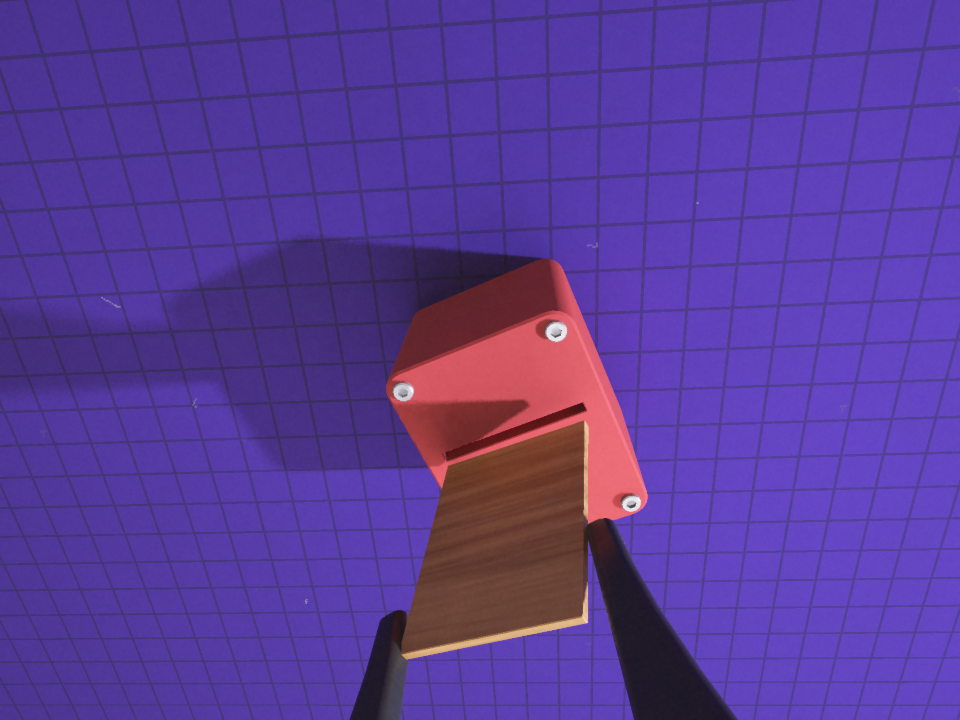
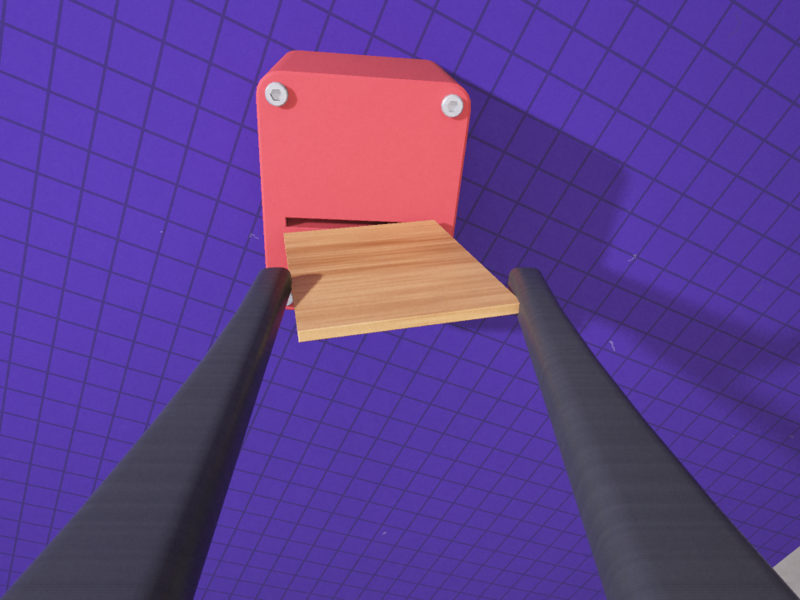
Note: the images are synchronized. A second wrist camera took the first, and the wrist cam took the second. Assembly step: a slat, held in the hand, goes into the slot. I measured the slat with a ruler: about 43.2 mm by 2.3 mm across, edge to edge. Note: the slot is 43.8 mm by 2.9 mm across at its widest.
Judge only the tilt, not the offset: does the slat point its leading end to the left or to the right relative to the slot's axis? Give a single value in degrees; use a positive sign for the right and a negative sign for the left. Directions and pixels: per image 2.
-9
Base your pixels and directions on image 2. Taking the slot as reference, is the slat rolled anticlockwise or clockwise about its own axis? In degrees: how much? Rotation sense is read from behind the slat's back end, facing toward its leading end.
anticlockwise, 4°
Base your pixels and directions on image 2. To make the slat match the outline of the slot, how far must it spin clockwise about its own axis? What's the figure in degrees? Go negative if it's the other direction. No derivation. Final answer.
4
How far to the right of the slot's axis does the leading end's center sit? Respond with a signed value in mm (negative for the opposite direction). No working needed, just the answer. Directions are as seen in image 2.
-0.2
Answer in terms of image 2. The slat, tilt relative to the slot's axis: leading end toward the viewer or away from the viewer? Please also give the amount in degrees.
away, 6°
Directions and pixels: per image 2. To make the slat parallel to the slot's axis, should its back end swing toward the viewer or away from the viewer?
away
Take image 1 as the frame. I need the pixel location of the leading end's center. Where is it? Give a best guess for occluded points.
(515, 446)
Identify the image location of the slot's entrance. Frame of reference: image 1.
(512, 432)
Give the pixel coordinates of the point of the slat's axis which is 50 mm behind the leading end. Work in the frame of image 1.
(492, 601)
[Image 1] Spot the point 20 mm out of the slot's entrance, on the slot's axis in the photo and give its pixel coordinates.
(512, 473)
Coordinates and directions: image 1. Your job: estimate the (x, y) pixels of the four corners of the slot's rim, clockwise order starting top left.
(442, 454), (582, 402), (586, 410), (446, 461)
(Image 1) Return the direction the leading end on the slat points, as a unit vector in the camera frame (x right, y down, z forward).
[0.14, -0.56, 0.82]
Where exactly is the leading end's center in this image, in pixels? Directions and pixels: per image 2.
(361, 230)
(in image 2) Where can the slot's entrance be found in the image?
(361, 225)
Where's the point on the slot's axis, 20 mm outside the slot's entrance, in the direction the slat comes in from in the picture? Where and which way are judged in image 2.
(362, 255)
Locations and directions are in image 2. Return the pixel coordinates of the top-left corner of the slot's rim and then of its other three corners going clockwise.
(286, 218), (435, 224), (434, 233), (286, 227)
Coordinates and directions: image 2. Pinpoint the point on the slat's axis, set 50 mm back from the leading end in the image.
(403, 302)
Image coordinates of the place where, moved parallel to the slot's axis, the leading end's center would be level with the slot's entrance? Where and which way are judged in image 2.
(360, 222)
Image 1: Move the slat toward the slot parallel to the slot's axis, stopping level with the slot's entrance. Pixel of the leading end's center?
(515, 435)
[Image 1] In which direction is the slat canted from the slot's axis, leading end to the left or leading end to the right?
right
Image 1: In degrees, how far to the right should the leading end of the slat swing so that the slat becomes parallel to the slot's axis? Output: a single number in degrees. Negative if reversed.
-6
